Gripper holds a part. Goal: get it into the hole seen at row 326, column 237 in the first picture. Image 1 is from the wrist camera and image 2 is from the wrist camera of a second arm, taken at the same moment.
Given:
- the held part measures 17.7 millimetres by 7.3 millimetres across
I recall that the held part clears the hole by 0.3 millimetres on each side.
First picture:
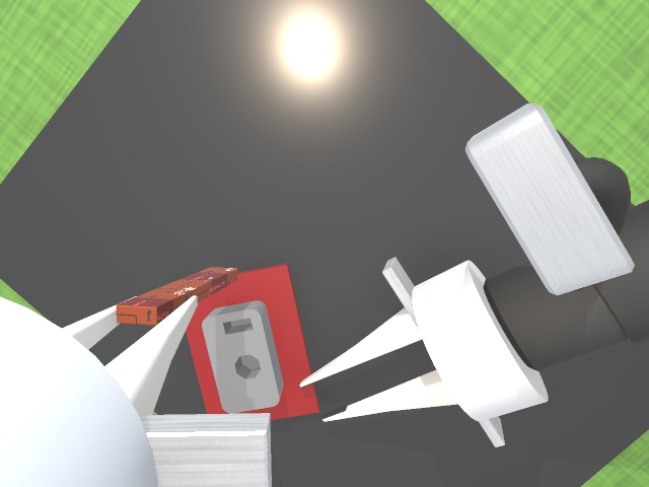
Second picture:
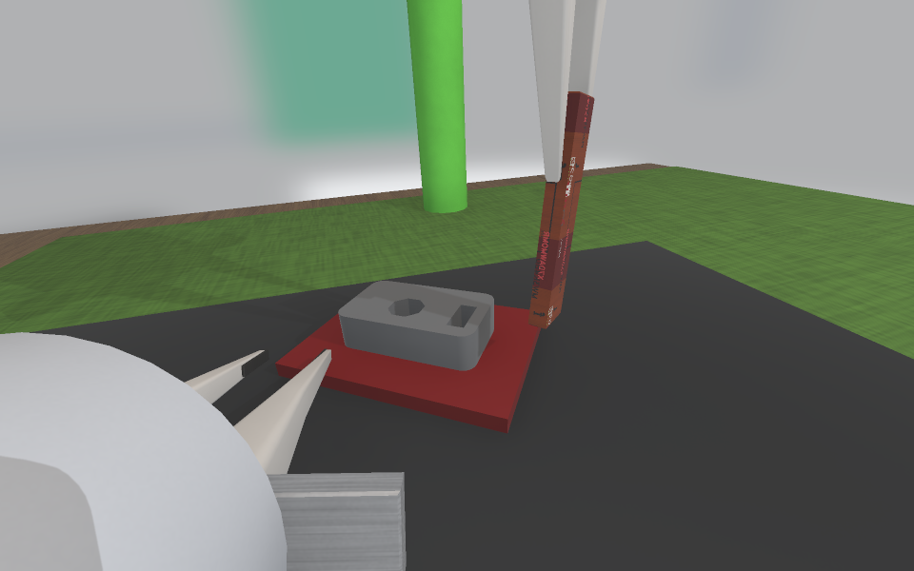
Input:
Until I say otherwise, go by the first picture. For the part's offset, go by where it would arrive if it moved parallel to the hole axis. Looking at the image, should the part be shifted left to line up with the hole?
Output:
No
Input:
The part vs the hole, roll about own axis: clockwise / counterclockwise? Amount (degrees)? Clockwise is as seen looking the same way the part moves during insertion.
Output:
Clockwise, 12°
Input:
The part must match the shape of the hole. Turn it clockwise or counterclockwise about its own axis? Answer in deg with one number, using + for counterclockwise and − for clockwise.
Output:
+12
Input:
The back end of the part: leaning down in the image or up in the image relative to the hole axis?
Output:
Up
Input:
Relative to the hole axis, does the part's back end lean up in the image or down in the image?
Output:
Up
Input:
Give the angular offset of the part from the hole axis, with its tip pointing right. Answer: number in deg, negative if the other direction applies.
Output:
+6
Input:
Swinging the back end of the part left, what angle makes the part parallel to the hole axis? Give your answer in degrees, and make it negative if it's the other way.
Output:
-6
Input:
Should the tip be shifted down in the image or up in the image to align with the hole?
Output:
Down
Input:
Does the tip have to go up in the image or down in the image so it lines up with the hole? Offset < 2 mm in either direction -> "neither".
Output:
Down
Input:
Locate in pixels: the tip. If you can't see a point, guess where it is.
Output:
(224, 273)
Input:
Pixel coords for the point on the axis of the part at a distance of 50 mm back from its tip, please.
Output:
(179, 294)
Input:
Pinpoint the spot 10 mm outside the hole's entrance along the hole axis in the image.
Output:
(233, 332)
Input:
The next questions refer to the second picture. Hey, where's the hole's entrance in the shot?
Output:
(462, 315)
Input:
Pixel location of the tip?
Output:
(544, 318)
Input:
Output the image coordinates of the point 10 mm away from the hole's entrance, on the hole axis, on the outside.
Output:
(461, 295)
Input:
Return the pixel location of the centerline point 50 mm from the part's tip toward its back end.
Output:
(562, 193)
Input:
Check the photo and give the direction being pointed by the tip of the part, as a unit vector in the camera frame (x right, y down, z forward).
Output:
[-0.05, 0.93, 0.36]
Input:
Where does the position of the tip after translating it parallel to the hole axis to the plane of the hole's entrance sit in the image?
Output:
(543, 330)
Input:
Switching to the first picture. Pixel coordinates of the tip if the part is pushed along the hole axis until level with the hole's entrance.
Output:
(227, 271)
